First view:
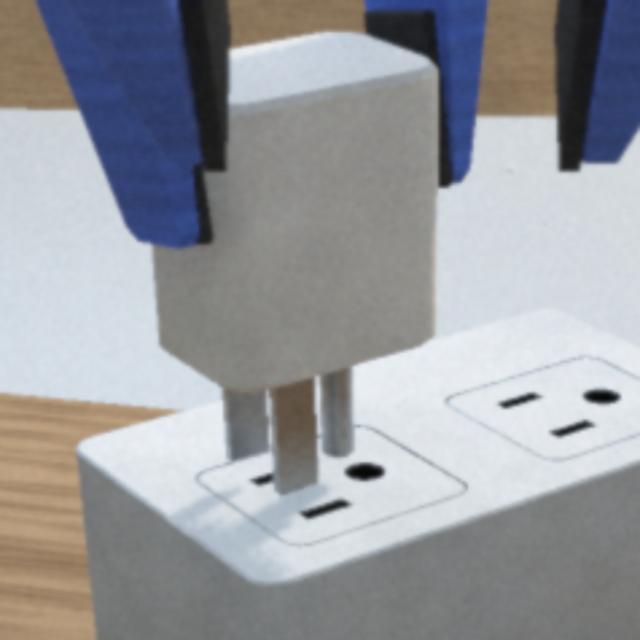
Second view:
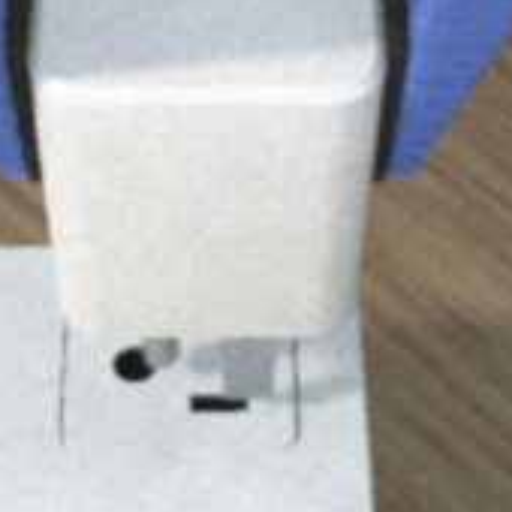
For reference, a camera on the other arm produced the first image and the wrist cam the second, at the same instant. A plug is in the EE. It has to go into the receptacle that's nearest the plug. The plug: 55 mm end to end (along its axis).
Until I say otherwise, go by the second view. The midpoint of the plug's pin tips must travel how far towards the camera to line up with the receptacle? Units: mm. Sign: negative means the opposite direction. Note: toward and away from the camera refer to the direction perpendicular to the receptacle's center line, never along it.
-1.4
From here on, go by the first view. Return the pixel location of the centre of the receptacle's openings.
[330, 482]
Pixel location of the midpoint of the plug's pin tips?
[303, 463]
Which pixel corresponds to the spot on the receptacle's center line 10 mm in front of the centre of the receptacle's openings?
[328, 417]
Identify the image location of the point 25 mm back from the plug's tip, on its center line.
[296, 292]
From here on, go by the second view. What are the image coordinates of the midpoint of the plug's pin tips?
[207, 356]
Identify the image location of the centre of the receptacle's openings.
[179, 364]
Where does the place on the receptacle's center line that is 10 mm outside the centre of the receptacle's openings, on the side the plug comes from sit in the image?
[178, 314]
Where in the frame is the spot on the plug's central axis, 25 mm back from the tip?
[207, 219]
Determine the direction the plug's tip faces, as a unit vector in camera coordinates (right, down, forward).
[0.00, 0.48, 0.88]
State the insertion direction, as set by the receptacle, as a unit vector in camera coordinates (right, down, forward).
[0.00, 0.48, 0.88]
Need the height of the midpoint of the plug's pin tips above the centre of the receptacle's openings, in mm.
3.5
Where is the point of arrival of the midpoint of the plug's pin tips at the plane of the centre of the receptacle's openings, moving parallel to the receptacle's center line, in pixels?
[207, 372]
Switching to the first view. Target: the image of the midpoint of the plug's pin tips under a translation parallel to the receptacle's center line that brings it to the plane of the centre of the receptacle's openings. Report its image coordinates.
[303, 485]
